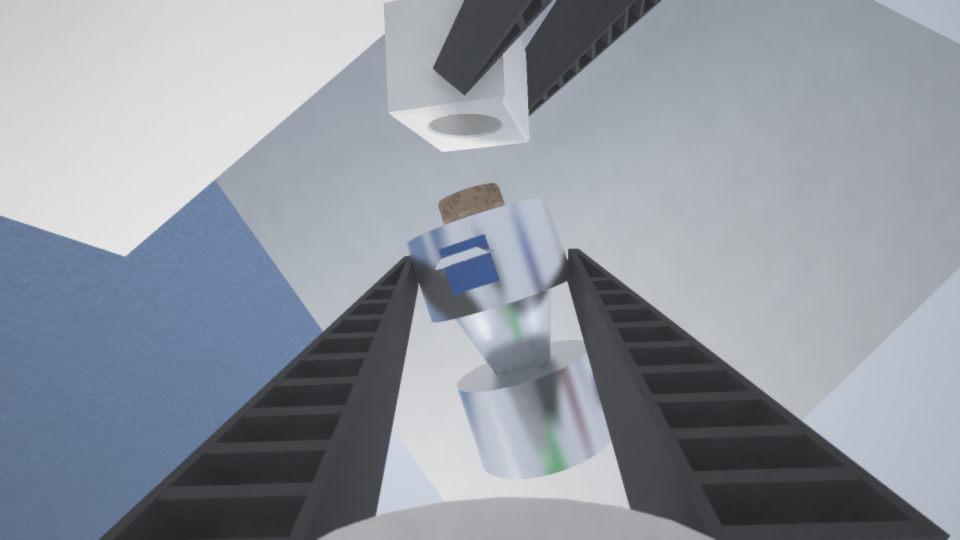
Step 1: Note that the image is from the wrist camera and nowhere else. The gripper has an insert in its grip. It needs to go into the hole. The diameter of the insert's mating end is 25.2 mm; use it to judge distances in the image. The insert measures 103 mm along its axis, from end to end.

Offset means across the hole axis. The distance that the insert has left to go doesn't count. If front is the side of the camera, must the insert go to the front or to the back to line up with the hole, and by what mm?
To the back, 4.0 mm.
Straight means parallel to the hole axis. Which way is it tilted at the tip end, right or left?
left
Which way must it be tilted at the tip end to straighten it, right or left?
right
